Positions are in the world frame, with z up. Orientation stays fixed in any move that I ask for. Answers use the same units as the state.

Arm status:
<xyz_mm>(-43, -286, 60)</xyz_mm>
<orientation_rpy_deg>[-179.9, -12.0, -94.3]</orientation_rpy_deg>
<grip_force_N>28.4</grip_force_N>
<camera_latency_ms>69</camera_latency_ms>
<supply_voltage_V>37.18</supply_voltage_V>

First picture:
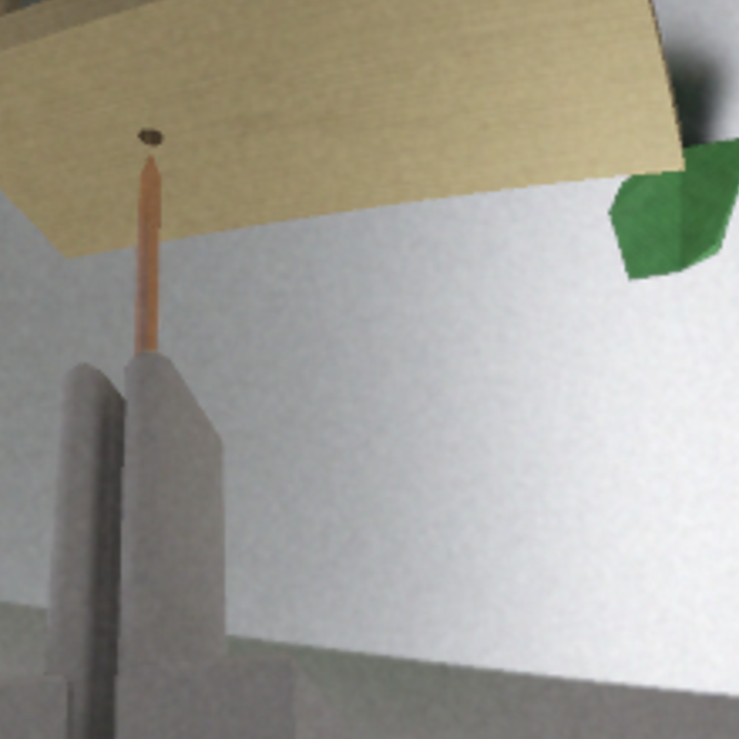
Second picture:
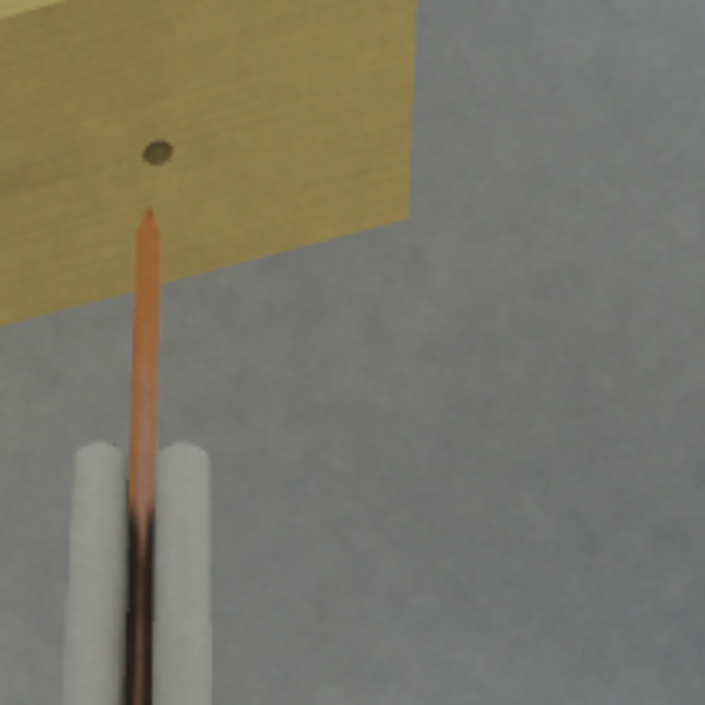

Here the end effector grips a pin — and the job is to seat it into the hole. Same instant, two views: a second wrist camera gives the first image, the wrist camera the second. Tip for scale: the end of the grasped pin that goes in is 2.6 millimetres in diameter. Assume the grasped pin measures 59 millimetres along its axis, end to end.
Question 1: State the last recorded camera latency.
69 ms
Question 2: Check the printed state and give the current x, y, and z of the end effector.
(-43, -286, 60)
